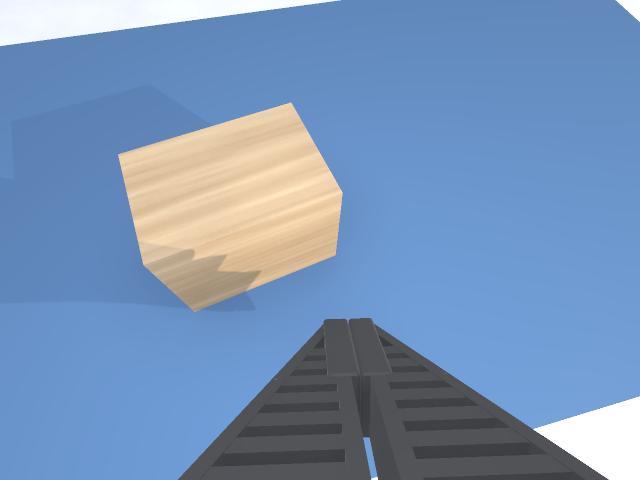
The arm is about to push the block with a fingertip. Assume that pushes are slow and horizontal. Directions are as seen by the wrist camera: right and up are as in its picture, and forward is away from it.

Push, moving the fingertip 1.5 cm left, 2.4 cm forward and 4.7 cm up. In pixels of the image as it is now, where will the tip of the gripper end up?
(302, 197)

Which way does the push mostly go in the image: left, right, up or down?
up

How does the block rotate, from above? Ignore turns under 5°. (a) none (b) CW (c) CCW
c

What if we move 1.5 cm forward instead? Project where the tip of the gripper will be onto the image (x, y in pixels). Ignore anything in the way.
(344, 331)

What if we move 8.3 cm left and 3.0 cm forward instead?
(127, 320)

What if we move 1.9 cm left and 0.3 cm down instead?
(284, 352)

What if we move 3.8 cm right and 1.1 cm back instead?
(491, 356)

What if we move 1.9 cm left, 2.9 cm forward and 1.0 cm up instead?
(292, 294)

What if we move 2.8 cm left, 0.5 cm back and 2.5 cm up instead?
(251, 261)
